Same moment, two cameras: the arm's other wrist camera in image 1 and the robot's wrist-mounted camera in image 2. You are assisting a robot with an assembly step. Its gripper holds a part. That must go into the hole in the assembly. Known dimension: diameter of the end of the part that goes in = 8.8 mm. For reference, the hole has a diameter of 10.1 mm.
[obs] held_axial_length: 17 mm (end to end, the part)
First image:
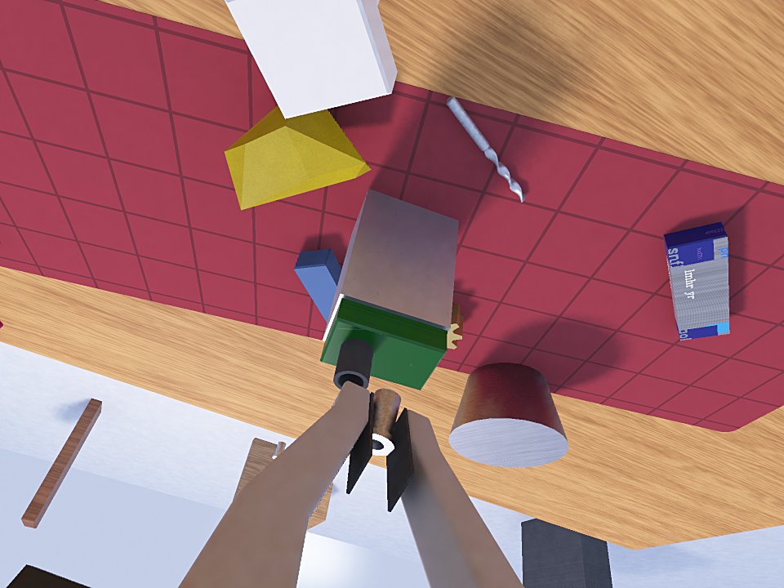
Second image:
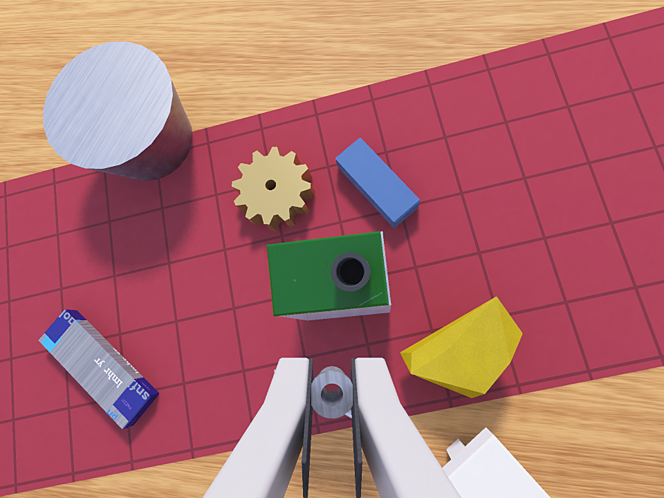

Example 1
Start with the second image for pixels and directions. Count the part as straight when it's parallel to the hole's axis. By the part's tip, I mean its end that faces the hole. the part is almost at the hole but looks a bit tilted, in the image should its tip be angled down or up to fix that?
its tip should be angled up.
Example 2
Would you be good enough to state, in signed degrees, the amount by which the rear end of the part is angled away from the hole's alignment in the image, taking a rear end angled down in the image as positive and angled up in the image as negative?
-3°
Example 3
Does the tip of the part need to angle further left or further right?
Further right
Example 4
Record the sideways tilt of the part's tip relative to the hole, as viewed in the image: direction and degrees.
Left, 7°
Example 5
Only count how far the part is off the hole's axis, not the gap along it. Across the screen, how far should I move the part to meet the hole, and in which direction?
3.7 mm to the right
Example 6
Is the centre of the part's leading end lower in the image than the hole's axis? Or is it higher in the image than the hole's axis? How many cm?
lower, 3.26 cm
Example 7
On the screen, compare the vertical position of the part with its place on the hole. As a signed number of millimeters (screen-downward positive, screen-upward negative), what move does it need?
-32.6 mm
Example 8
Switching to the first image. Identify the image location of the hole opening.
[350, 382]
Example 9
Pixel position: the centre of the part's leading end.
[387, 397]
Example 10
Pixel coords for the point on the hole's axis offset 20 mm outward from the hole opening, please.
[342, 426]
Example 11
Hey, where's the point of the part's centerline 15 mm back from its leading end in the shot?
[376, 438]
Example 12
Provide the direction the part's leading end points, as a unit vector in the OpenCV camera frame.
[0.22, -0.66, 0.72]
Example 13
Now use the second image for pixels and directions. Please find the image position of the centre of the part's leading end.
[332, 381]
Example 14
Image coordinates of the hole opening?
[350, 271]
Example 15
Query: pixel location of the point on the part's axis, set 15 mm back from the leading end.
[332, 392]
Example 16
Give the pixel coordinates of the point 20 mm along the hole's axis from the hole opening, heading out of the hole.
[345, 271]
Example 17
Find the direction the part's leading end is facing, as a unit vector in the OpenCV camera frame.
[0.00, 0.11, 0.99]
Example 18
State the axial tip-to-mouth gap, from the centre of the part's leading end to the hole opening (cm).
2.54 cm
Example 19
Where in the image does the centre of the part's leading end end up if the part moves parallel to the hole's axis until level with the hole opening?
[340, 362]
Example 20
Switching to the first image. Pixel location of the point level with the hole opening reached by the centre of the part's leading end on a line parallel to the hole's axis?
[394, 337]
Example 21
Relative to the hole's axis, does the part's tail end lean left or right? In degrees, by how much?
left, 7°
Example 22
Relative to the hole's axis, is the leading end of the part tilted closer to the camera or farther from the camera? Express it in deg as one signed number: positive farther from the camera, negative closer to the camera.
-1
